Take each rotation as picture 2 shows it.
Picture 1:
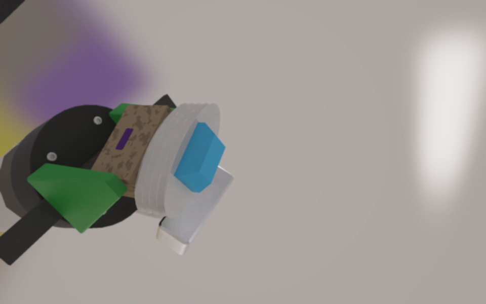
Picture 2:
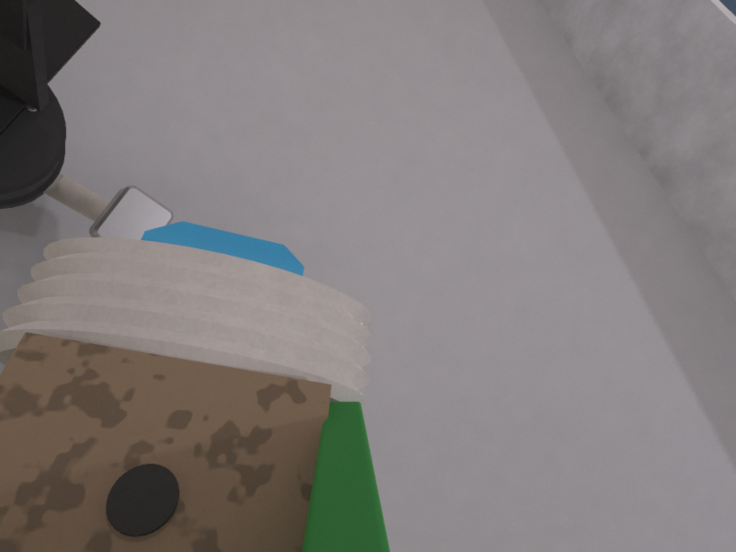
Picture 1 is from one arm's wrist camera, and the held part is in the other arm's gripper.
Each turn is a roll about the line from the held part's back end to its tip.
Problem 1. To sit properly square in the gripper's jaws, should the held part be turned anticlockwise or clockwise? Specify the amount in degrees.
19° anticlockwise
